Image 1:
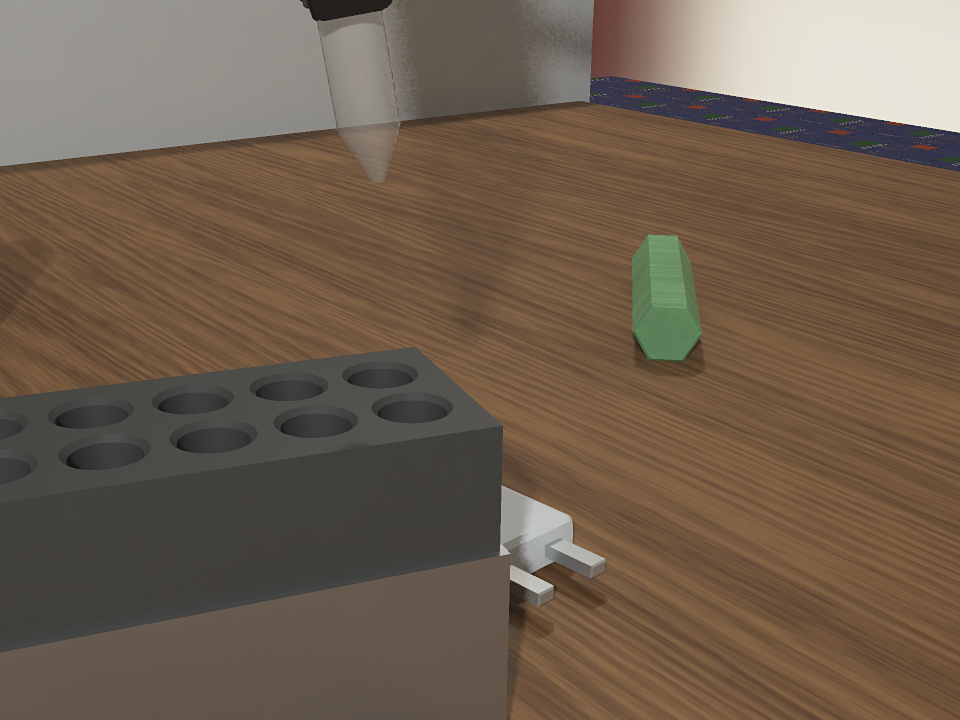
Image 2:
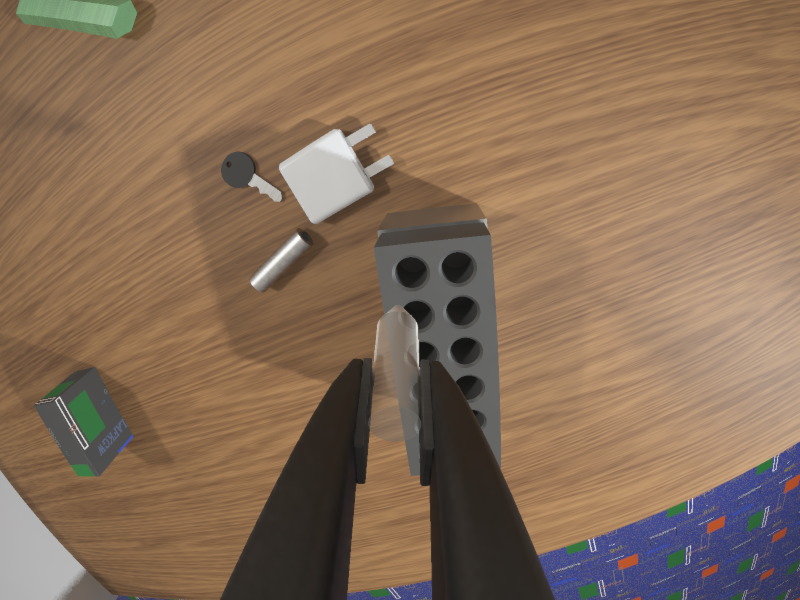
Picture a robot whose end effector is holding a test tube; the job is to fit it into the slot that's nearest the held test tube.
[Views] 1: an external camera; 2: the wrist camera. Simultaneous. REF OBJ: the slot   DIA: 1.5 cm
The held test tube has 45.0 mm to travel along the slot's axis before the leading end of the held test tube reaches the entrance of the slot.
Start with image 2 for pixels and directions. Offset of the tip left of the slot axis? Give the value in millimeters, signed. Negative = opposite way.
3
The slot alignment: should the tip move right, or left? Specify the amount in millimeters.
3 mm right
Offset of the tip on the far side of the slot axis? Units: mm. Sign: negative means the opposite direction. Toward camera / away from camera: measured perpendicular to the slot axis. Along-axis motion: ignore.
0
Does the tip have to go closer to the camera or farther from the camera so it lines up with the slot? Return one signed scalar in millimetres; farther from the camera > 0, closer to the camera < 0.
0
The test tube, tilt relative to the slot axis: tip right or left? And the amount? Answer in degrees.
5° left
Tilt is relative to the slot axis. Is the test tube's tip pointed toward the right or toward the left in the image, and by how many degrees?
Toward the left, 5°
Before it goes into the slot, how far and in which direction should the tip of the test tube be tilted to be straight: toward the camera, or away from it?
9° away from the camera
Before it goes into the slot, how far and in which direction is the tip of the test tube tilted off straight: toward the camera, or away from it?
9° toward the camera
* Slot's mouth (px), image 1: (380, 374)
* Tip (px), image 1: (378, 180)
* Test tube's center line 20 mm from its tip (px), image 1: (363, 92)
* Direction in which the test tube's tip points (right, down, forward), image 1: [0.14, 0.89, 0.43]
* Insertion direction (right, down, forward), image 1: [-0.01, 0.94, 0.34]
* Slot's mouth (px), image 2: (410, 273)
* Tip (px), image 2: (397, 308)
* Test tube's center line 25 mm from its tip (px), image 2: (396, 350)
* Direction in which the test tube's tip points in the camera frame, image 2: [0.01, -0.51, 0.86]
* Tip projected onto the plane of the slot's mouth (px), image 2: (405, 272)
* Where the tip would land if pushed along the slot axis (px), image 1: (381, 370)
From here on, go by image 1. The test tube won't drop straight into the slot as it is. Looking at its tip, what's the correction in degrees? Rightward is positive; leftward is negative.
-9°
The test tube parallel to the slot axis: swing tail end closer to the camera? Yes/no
No
